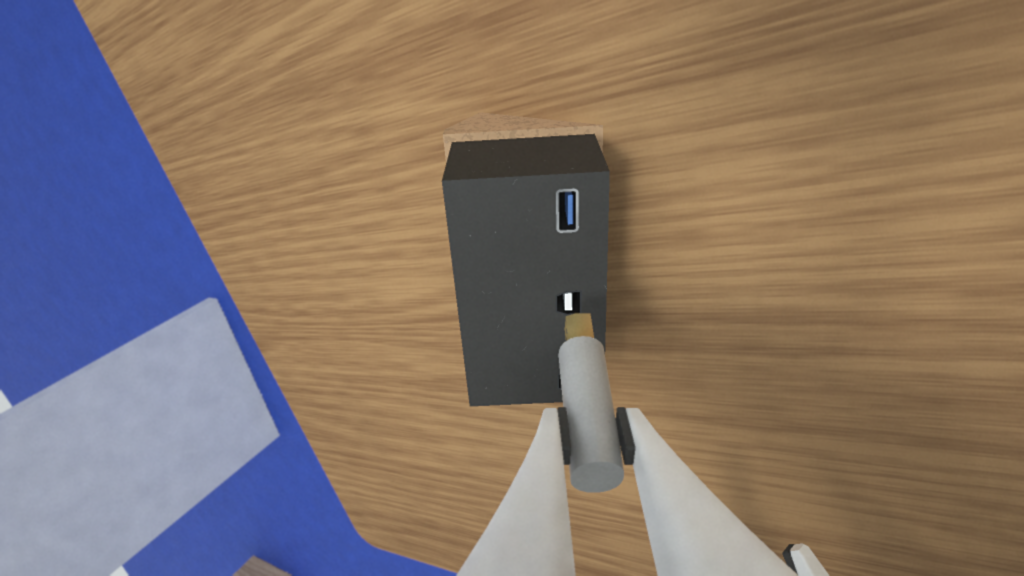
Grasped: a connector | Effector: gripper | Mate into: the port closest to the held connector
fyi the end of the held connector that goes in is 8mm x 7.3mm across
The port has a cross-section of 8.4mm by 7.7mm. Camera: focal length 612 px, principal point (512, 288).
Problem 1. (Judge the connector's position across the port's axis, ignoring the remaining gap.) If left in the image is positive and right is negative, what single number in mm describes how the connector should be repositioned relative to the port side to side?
+1.7 mm

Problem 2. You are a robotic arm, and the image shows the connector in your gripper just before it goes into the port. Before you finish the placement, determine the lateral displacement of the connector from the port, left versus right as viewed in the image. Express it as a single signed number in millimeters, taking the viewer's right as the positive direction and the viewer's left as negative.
+1.7 mm

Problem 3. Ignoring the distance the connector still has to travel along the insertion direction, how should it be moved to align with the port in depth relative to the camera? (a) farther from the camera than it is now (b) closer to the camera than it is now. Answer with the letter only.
a

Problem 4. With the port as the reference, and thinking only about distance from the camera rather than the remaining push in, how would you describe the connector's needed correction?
Further from the camera

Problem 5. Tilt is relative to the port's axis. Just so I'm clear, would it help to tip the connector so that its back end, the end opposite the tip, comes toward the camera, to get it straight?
Yes

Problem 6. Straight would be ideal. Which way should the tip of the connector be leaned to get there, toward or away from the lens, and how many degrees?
Away from the lens, 12°
